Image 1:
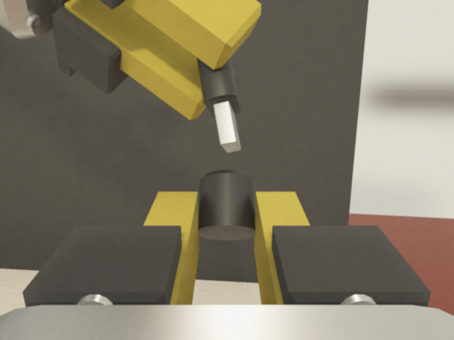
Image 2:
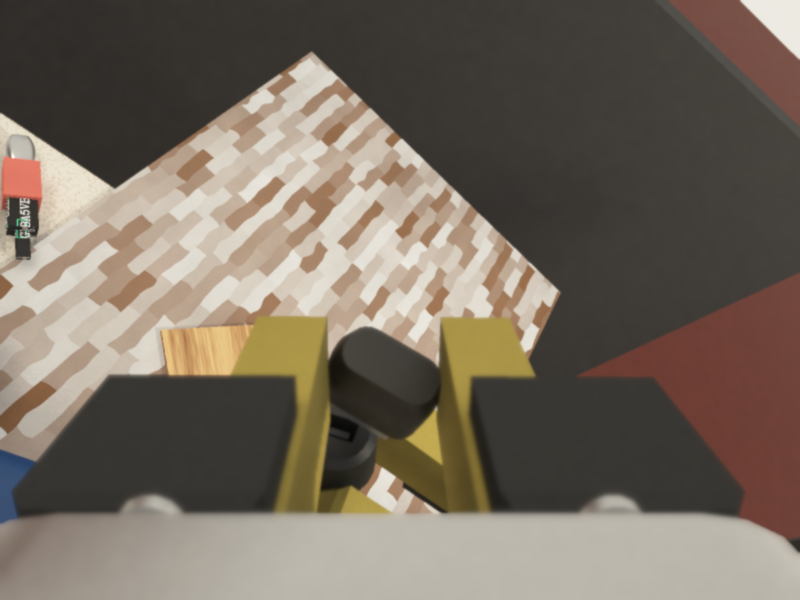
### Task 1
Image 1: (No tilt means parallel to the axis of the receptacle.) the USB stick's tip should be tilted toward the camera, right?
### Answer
yes
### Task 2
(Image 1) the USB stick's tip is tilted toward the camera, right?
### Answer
no
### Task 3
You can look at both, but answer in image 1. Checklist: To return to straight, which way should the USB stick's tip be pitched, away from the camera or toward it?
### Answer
The tip should be pitched 11° toward the camera.
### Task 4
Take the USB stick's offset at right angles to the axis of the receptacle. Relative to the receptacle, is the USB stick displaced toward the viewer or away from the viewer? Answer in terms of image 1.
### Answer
Toward the viewer
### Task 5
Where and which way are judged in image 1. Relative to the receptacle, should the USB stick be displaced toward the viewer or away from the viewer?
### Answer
Away from the viewer
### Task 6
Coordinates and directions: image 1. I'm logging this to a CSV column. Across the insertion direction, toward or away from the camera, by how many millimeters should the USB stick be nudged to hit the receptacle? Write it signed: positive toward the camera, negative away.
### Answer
-7.3
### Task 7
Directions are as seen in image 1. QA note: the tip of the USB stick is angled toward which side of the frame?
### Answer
Right
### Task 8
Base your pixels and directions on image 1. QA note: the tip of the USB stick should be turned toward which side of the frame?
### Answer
Left
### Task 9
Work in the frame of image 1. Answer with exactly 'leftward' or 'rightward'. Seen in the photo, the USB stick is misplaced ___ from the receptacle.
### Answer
rightward
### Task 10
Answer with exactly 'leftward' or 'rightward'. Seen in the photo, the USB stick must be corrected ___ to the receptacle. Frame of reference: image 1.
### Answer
leftward
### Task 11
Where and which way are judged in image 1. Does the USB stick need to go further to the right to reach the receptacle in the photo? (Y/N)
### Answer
N
